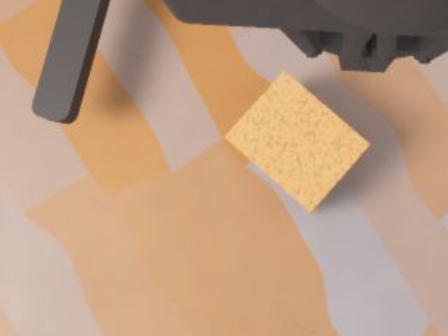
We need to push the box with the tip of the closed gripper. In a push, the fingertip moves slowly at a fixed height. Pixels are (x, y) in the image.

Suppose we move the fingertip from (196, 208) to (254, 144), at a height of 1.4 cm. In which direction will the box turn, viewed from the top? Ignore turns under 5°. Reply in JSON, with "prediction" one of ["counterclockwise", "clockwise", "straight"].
{"prediction": "clockwise"}
